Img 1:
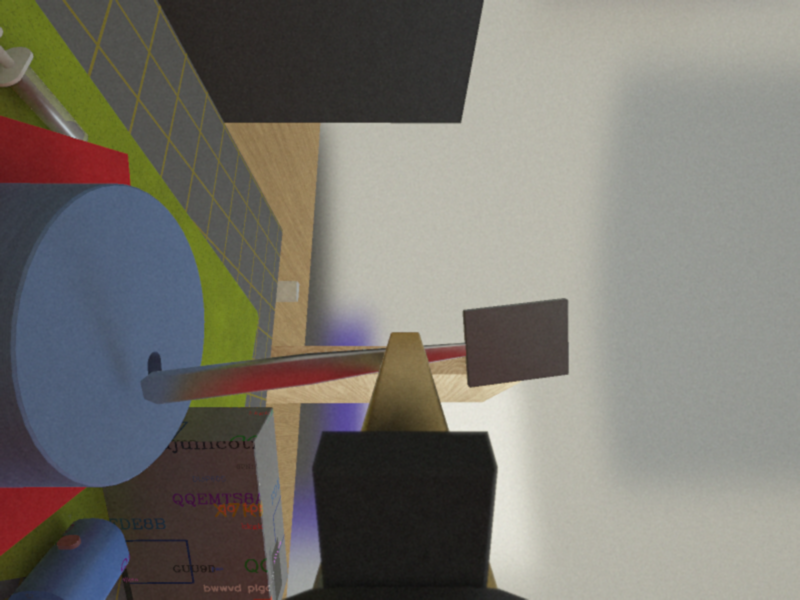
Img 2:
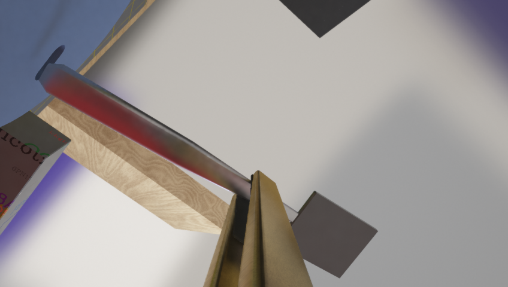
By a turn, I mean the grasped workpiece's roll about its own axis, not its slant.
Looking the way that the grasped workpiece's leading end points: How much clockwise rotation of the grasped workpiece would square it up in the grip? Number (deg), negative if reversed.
-8

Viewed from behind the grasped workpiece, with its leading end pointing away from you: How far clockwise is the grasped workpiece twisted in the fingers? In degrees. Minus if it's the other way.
8

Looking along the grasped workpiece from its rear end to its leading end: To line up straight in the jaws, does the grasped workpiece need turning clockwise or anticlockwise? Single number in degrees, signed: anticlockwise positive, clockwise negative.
8
